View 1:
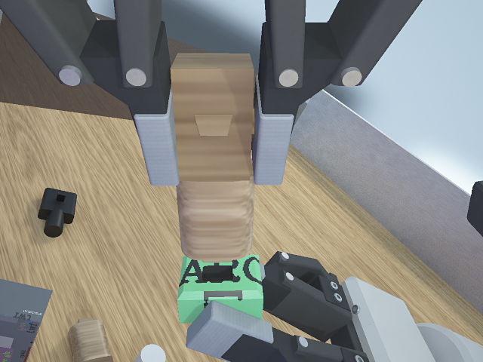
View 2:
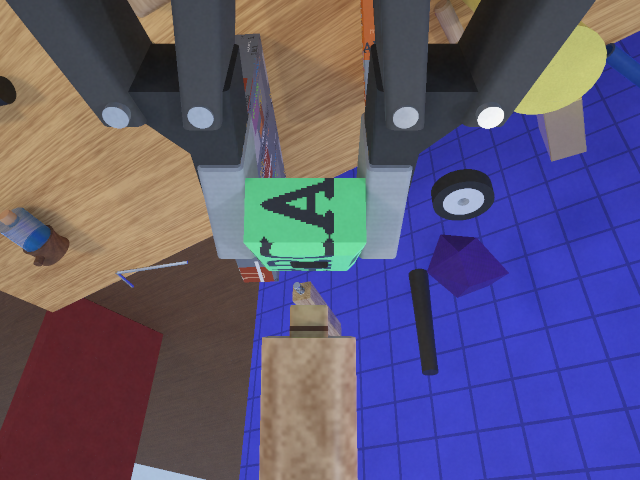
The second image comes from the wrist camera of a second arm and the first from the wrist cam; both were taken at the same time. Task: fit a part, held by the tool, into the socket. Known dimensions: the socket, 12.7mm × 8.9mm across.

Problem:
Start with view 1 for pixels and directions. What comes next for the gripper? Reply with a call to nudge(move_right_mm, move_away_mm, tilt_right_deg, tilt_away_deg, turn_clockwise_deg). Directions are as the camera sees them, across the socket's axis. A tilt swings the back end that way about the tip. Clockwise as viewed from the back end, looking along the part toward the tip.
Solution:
nudge(0.0, 0.0, 0, 0, 0)
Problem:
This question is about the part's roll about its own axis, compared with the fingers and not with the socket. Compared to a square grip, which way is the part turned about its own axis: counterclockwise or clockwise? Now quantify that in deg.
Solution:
0°
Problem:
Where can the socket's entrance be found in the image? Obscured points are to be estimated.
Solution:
[217, 273]
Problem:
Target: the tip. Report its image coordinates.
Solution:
[217, 255]
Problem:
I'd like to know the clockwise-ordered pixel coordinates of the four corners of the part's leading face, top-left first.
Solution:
[203, 248], [231, 248], [232, 262], [202, 262]
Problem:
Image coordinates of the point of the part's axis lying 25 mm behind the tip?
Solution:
[216, 204]
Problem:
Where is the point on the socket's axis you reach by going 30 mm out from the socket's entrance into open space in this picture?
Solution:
[216, 214]
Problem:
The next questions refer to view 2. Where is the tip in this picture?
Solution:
[309, 305]
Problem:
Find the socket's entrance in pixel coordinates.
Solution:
[309, 264]
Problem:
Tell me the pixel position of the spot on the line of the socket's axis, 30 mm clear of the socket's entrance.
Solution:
[309, 395]
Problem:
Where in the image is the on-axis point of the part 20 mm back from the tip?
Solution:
[309, 394]
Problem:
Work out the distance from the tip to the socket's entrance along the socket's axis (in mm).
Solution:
9.7
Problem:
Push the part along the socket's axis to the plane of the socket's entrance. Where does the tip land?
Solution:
[309, 264]
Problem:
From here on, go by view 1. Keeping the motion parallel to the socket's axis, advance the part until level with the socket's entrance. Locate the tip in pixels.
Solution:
[217, 273]
